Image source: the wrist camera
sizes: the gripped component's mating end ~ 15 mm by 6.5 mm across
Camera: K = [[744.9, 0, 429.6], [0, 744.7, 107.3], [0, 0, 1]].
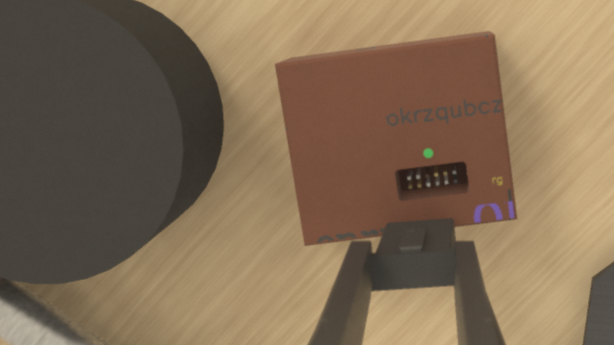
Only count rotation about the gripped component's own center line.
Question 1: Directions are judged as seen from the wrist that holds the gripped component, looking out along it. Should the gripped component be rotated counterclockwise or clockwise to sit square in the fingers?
clockwise
